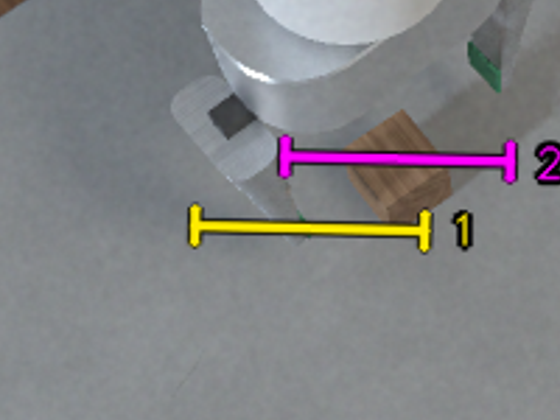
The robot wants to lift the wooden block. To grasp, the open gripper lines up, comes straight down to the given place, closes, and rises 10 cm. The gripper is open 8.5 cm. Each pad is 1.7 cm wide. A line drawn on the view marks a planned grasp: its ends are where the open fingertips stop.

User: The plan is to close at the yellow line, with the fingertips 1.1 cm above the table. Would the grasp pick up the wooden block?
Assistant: No
